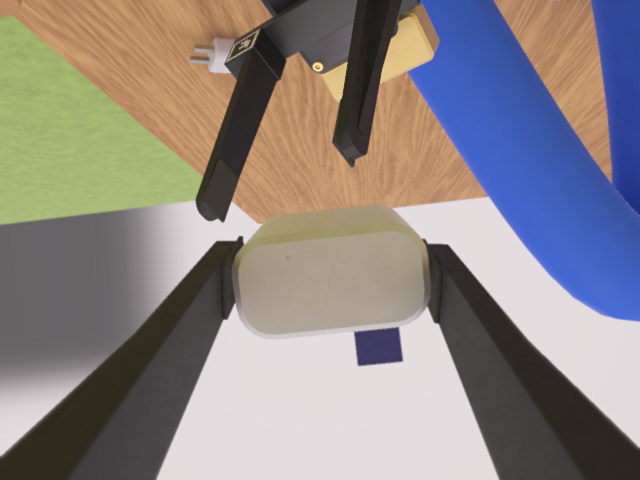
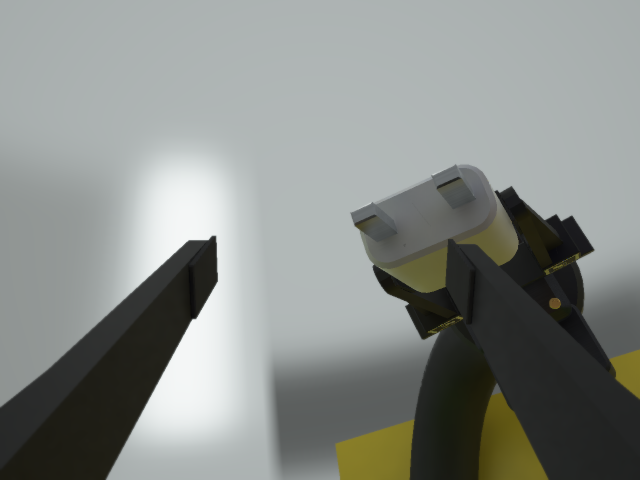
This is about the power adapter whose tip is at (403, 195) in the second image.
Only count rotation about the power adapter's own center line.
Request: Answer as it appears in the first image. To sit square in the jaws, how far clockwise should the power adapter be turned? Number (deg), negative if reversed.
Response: 7
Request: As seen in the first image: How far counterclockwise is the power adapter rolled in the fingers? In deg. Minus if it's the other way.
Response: 7
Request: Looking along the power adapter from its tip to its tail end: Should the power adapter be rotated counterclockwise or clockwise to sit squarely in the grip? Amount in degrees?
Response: 7 degrees counterclockwise
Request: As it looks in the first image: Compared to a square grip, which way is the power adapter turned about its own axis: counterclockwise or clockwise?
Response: Counterclockwise
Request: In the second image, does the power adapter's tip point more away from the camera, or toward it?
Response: Toward
